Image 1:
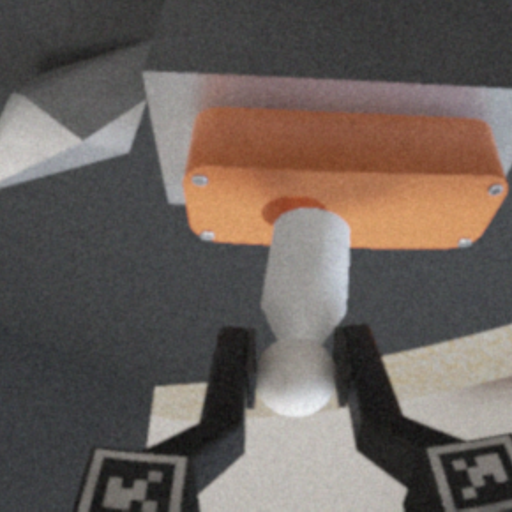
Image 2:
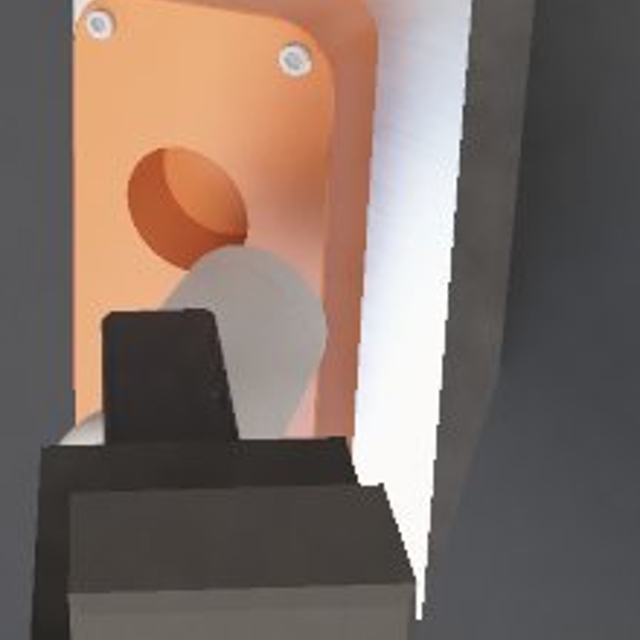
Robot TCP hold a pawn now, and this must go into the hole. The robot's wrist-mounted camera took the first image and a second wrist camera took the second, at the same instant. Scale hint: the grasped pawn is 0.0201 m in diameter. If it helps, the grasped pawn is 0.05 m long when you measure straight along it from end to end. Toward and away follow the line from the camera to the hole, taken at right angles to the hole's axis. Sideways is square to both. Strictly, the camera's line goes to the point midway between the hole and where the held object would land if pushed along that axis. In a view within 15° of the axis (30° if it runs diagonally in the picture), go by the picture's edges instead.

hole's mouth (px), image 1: [294, 214]
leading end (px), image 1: [311, 230]
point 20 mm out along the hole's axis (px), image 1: [293, 272]
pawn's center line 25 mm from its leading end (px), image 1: [302, 314]
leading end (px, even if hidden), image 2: [252, 316]
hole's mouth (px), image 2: [185, 210]
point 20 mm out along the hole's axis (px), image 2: [124, 271]
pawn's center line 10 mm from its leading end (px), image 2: [229, 352]
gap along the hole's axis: 16 mm
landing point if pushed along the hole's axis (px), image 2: [292, 261]
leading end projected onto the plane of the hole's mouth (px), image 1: [311, 182]
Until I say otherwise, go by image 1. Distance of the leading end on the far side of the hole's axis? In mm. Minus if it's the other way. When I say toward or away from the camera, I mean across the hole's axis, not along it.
-17
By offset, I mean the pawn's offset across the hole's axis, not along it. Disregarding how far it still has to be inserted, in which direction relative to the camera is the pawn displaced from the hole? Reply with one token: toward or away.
toward
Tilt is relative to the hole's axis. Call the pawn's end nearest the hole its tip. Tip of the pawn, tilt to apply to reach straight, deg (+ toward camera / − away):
5°
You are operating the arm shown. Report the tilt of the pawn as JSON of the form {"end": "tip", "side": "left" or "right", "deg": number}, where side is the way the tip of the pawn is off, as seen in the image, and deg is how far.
{"end": "tip", "side": "right", "deg": 5}
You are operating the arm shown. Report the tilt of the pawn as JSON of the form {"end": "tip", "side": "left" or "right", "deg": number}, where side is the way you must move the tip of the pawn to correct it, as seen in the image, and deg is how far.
{"end": "tip", "side": "left", "deg": 5}
